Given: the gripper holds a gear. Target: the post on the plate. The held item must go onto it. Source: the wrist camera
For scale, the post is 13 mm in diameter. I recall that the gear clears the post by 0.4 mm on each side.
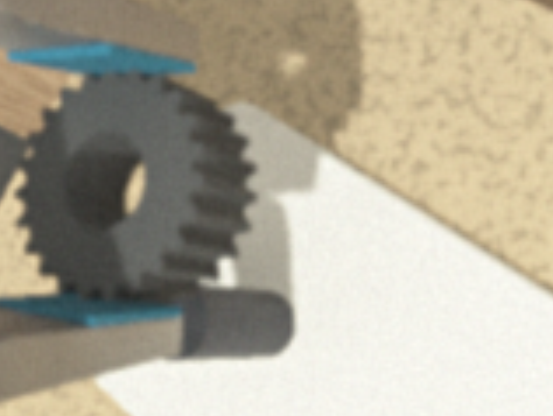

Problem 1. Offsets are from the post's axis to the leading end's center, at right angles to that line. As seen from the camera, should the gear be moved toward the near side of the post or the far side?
far
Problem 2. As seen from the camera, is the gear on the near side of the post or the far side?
near
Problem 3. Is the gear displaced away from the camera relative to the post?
No
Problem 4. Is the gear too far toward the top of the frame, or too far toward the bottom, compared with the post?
Too far toward the top
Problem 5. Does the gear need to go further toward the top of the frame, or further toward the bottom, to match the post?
Further toward the bottom
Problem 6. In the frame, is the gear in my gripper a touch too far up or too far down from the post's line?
up
